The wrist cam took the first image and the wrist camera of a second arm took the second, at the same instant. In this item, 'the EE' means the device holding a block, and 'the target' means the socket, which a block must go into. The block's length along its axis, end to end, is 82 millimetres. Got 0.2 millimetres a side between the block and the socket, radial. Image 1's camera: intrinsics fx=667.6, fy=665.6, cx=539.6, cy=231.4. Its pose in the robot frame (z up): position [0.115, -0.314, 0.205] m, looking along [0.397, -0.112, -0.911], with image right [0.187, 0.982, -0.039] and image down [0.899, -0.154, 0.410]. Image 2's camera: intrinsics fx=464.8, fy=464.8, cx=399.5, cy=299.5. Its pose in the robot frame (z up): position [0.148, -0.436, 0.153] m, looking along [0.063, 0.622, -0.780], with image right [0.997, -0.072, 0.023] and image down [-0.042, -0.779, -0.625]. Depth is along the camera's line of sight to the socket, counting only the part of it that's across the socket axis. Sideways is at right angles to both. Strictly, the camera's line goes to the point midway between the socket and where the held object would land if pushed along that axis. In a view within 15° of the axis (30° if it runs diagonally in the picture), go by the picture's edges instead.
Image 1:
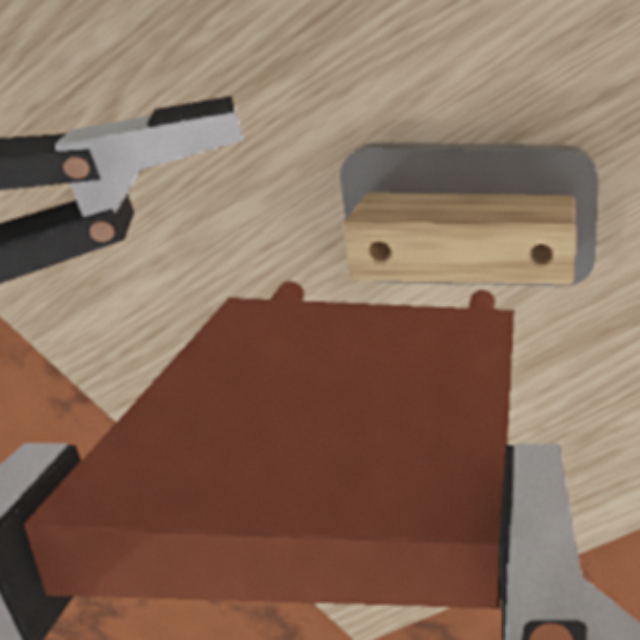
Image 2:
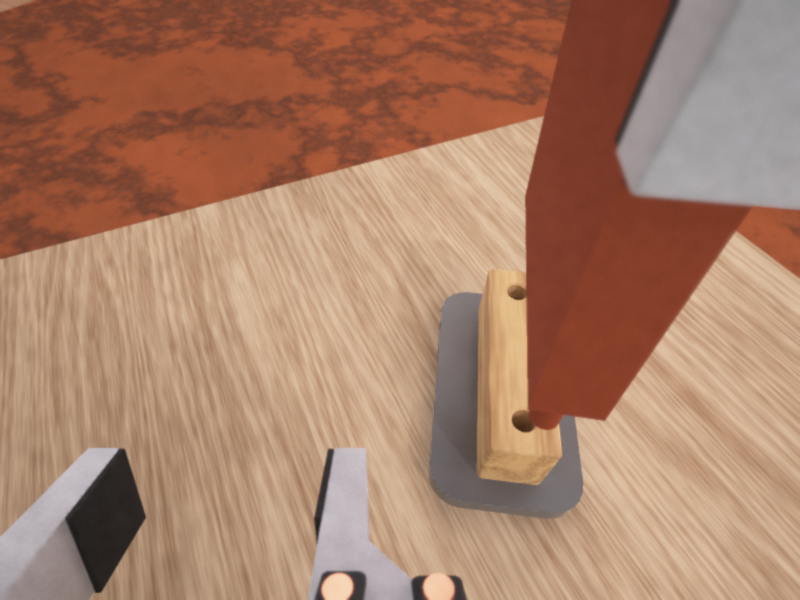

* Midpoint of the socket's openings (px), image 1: [460, 253]
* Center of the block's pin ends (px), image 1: [387, 295]
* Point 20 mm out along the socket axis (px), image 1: [448, 286]
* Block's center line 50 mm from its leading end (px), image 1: [332, 423]
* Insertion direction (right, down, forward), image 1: [0.04, -0.41, 0.91]
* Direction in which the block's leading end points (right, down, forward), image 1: [-0.01, -0.38, 0.92]
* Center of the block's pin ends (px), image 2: [540, 329]
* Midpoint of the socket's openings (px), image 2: [520, 349]
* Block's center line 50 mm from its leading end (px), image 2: [606, 143]
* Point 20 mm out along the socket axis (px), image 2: [536, 310]
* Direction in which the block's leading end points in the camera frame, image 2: [0.00, 0.67, 0.75]
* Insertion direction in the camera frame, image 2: [-0.02, 0.63, 0.78]
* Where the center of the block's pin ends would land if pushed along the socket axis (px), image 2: [514, 387]
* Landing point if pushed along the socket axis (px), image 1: [412, 245]

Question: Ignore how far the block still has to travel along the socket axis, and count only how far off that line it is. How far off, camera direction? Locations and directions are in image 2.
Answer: 14 mm too close to the camera.

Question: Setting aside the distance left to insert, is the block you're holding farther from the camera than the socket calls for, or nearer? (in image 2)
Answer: Nearer

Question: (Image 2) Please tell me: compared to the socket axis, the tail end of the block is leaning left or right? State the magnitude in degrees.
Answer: Left, 3°

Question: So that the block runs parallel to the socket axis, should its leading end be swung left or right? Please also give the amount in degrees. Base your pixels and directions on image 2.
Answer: Left, 3°

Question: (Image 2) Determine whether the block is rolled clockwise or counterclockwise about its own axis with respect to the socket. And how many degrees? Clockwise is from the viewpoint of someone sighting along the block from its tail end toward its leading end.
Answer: Clockwise, 3°

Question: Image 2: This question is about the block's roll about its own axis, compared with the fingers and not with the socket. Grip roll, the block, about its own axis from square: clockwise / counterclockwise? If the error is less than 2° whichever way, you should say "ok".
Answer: Clockwise
